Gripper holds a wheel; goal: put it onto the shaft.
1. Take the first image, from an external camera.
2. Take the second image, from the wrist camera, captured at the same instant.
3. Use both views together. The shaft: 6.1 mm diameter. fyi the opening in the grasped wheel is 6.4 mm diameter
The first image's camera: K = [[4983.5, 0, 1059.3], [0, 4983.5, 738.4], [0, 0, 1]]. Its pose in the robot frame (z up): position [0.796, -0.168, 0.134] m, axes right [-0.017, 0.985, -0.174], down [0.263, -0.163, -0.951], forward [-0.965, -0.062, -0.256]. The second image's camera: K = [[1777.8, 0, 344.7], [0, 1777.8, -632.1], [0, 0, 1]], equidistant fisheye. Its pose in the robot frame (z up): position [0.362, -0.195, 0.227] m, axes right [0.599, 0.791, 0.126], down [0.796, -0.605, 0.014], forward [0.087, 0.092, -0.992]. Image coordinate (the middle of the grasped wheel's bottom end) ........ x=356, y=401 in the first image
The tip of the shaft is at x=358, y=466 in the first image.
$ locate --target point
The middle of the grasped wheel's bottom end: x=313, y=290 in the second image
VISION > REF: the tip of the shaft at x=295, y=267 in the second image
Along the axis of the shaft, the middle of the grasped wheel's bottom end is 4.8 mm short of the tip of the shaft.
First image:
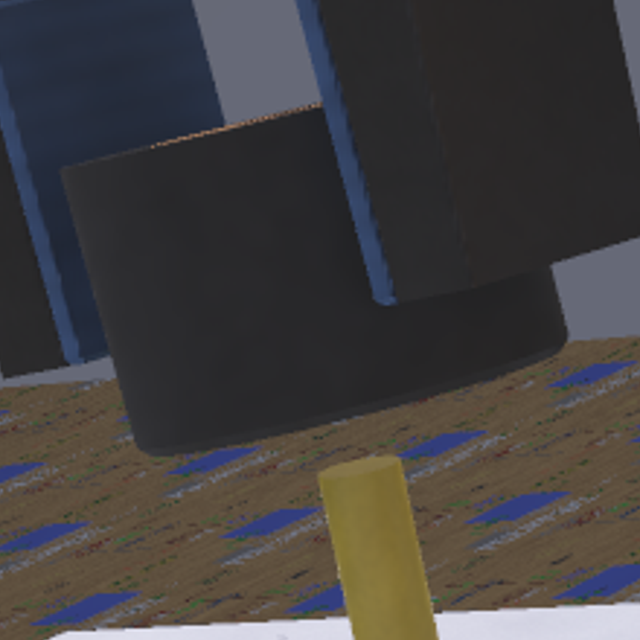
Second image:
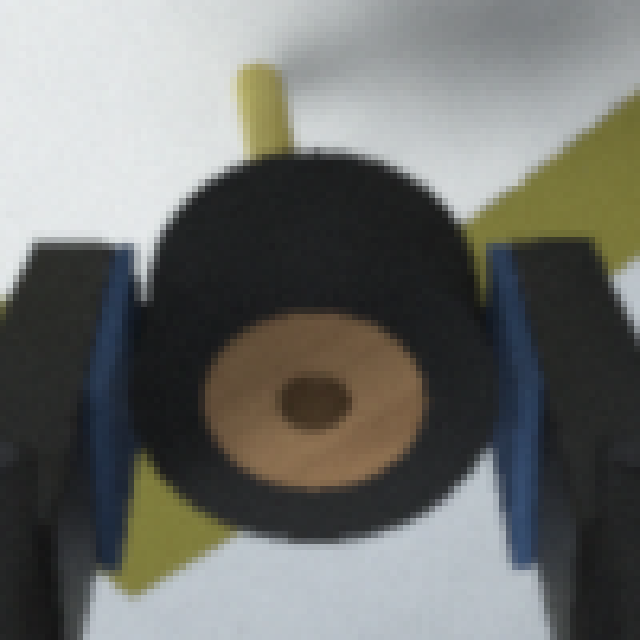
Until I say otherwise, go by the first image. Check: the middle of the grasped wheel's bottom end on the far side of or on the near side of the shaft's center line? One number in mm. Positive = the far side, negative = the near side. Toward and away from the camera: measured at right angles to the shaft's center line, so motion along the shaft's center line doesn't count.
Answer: -1
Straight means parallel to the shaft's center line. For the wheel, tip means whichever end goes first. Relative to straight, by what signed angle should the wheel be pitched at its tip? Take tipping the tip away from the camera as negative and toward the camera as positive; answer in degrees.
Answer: -6°
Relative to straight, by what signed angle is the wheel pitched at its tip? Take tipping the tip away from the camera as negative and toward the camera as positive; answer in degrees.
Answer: +6°
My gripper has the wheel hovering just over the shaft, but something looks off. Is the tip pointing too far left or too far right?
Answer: Too far right.
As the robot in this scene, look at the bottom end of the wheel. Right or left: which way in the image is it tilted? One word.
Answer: right
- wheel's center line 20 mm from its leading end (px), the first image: x=283, y=130
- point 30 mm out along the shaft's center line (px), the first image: x=270, y=58
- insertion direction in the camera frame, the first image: [0.17, 0.95, 0.26]
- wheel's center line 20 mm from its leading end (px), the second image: x=314, y=396
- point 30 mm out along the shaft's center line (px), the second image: x=331, y=434
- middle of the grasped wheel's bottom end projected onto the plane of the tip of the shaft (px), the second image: x=307, y=266
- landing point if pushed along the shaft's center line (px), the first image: x=370, y=466
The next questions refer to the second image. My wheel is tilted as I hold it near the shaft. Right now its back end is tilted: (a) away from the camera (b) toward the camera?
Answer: b
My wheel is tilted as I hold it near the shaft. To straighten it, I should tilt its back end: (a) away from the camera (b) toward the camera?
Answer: a
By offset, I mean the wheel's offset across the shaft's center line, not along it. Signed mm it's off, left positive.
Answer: -1 mm
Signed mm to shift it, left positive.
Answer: 1 mm
